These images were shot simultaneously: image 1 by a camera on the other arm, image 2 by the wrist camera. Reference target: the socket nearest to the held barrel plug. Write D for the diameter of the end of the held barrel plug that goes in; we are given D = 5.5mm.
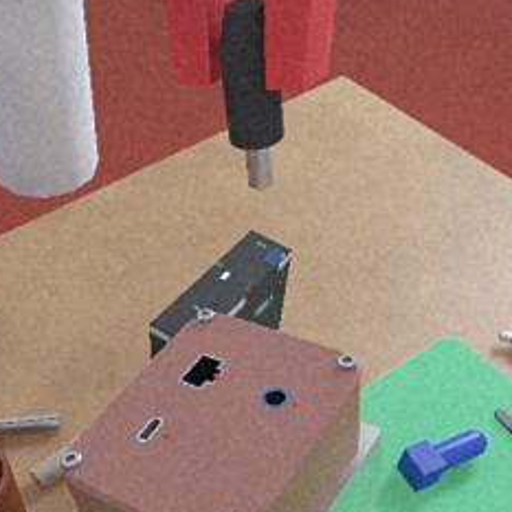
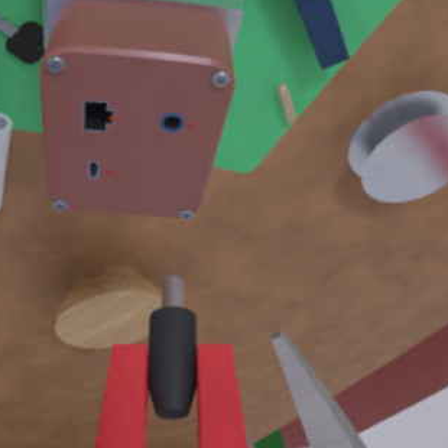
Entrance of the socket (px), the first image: (275, 397)
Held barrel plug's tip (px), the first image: (261, 185)
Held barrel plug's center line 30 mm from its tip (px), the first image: (247, 36)
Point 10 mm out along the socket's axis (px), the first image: (272, 371)
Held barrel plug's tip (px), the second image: (173, 279)
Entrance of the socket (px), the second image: (172, 122)
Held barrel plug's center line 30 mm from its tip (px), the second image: (172, 392)
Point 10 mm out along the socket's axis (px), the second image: (172, 142)
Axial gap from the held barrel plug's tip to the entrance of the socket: 63.2 mm
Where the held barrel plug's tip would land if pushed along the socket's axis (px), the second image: (174, 117)
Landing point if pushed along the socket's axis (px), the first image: (280, 392)
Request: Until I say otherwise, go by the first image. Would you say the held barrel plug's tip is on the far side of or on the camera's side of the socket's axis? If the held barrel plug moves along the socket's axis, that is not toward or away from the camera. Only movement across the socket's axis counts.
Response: Far side
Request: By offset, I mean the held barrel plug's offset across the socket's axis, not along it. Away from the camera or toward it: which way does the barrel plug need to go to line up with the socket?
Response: toward
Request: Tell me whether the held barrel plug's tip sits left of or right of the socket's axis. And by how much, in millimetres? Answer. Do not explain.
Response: Right, 1.7 mm
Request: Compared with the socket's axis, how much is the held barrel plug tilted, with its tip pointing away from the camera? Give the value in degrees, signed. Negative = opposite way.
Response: 0
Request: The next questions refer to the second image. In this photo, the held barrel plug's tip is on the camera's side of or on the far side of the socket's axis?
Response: Camera's side
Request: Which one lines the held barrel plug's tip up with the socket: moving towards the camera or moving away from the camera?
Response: Away
